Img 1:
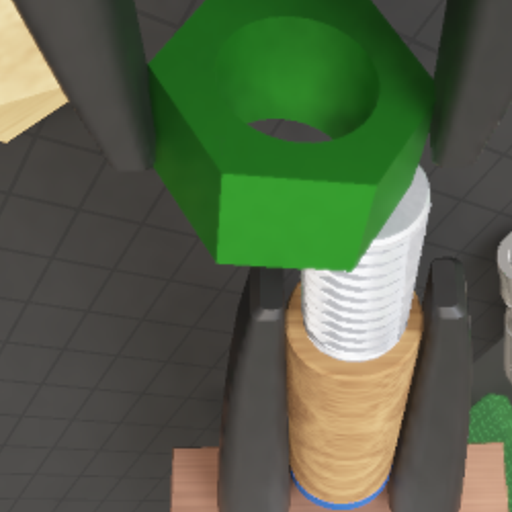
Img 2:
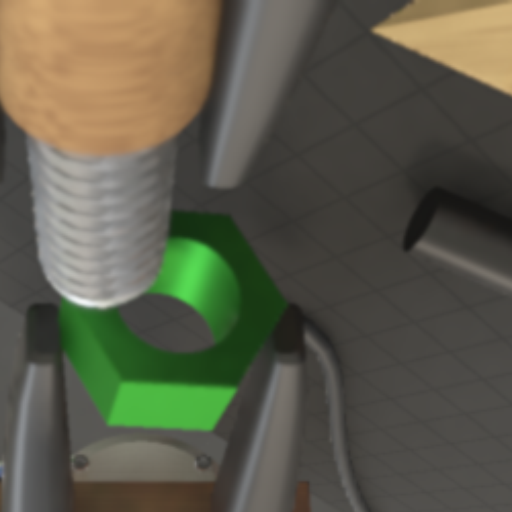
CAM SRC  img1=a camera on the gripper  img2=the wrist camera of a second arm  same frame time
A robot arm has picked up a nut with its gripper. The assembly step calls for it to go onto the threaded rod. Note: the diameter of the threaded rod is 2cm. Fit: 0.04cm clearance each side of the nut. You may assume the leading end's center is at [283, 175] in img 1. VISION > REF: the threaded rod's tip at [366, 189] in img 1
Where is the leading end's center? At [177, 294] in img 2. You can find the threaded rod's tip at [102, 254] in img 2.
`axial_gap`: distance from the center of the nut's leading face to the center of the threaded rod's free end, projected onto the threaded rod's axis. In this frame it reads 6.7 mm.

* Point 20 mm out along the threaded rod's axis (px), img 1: [376, 86]
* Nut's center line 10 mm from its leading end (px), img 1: [291, 121]
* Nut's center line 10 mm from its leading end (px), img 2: [166, 325]
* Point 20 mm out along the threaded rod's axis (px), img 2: [102, 324]
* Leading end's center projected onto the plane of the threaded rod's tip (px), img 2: [181, 269]
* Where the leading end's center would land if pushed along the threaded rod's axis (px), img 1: [284, 206]
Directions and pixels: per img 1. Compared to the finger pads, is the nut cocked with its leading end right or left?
Left
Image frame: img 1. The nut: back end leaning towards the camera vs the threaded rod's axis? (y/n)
No
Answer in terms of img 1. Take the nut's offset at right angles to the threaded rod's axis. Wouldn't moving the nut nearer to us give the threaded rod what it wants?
No
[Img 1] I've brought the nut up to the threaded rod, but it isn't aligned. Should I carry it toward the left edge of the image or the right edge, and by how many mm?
The right edge, 12.1 mm
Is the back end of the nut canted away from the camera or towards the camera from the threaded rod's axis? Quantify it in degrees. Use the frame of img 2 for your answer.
3° away
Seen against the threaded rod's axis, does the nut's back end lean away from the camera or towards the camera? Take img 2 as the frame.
Away
